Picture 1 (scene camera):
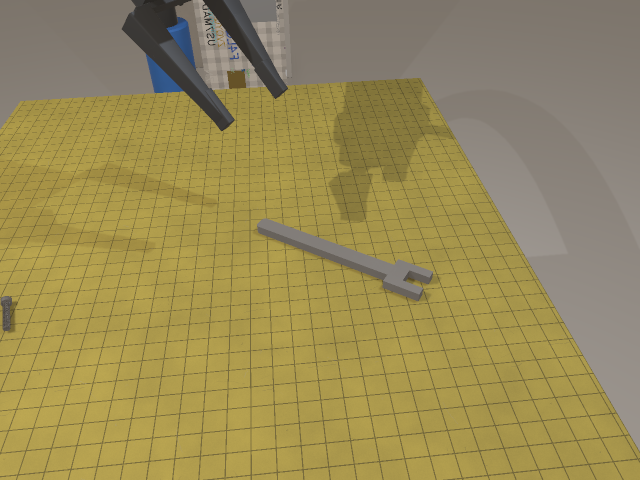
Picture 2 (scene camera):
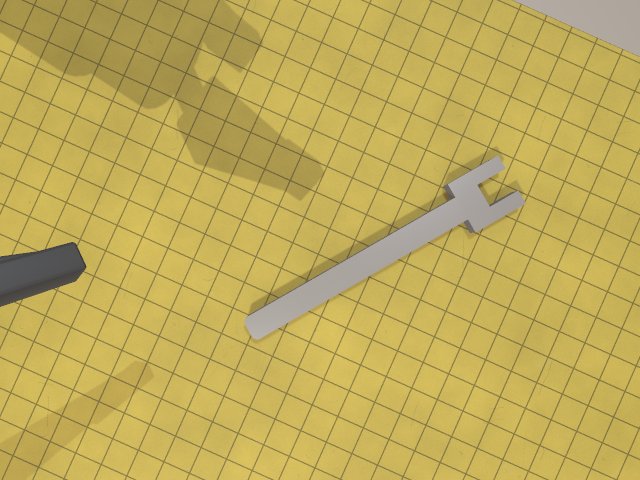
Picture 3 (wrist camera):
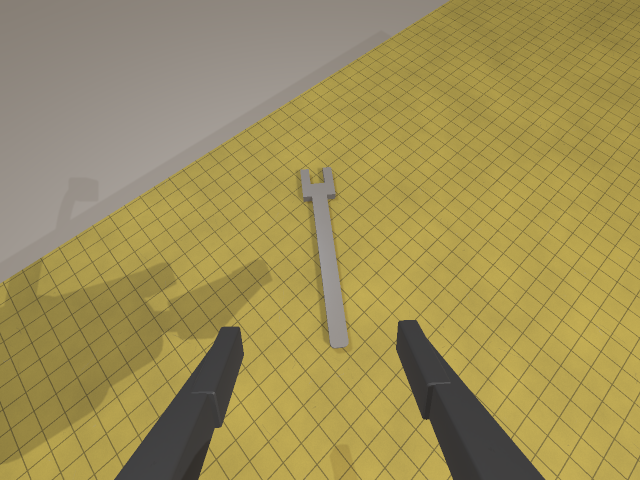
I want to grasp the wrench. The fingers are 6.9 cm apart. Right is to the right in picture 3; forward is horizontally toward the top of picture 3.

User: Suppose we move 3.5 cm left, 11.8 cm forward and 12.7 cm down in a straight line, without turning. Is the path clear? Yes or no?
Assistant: No
